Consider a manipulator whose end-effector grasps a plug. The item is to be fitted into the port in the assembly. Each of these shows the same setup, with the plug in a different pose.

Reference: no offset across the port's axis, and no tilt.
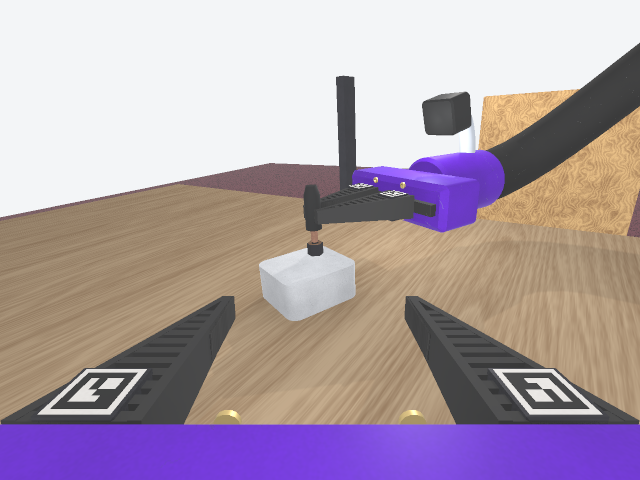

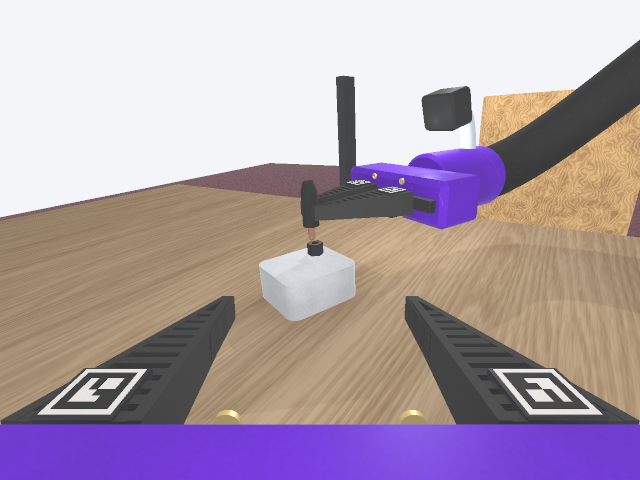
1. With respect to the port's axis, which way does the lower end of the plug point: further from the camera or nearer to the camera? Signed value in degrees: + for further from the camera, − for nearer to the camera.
0
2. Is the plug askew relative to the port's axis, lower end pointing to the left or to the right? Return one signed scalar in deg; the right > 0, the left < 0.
0
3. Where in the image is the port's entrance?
[314, 242]
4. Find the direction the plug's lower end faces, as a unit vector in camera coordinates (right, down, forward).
[0.06, 0.94, 0.35]
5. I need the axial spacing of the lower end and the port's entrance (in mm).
4.6 mm

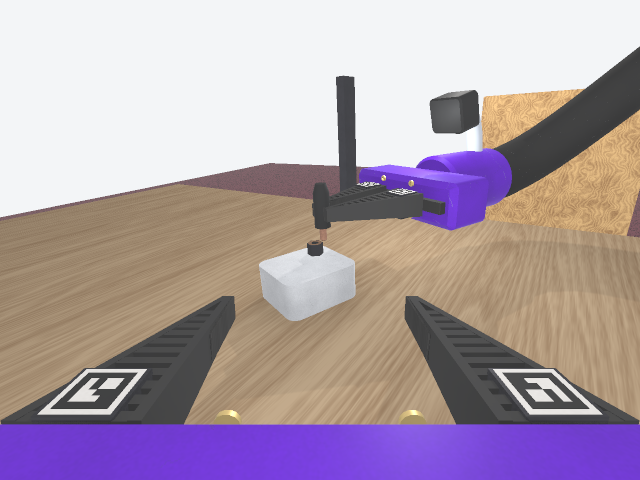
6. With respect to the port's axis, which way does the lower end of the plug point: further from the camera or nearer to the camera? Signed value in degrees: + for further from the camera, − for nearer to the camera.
0
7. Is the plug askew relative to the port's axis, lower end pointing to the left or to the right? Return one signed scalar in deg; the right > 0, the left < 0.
0
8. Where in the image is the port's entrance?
[314, 242]
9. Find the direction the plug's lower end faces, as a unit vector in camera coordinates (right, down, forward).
[0.06, 0.94, 0.35]
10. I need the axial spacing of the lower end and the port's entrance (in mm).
1.6 mm

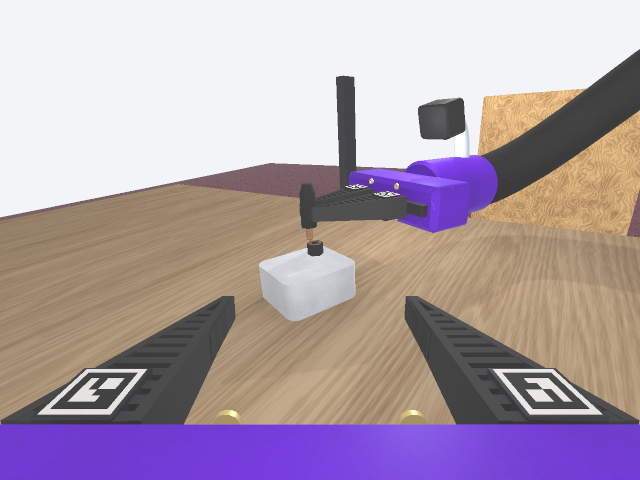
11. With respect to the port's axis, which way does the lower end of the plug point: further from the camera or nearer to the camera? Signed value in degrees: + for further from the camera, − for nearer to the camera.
-1
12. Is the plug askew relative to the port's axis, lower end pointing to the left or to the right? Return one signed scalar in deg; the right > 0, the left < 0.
-1
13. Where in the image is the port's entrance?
[314, 242]
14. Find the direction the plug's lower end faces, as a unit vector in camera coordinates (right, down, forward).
[0.04, 0.94, 0.33]
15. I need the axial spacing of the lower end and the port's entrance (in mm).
0.2 mm

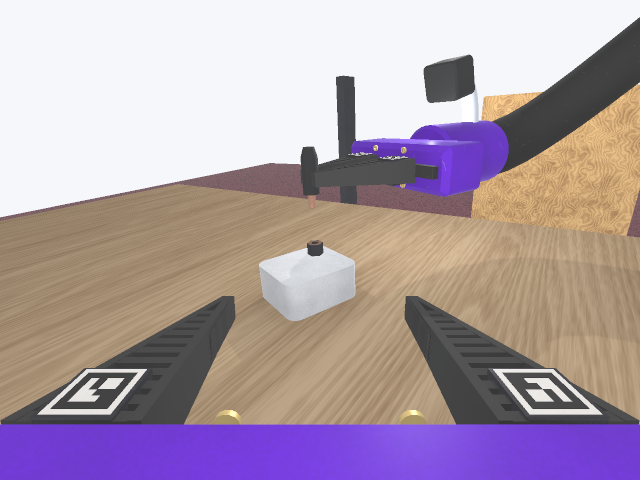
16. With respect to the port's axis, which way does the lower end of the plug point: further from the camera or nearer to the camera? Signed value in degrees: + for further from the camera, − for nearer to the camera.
0
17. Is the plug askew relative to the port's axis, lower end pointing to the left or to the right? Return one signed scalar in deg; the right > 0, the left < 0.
0
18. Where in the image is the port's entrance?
[314, 242]
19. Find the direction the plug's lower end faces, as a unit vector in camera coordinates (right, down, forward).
[0.06, 0.94, 0.35]
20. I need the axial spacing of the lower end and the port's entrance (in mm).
28.1 mm

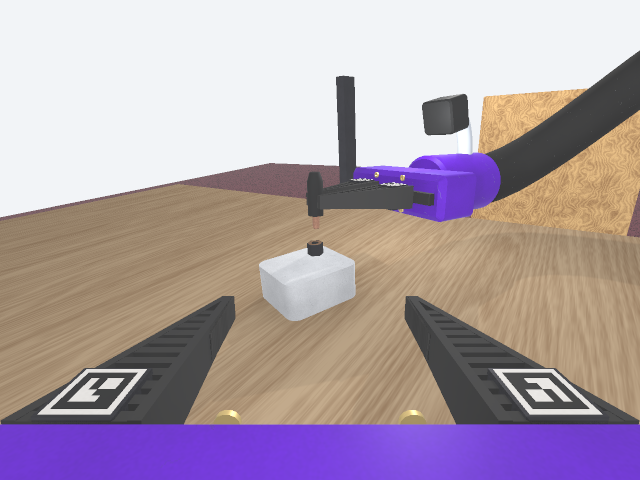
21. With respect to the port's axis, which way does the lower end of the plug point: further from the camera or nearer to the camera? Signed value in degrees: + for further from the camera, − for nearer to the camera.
-4
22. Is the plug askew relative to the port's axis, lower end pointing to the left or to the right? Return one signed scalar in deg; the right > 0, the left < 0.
-2
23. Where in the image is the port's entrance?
[314, 242]
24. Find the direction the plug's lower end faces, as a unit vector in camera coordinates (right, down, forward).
[0.02, 0.96, 0.29]
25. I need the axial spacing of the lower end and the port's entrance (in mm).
8.4 mm
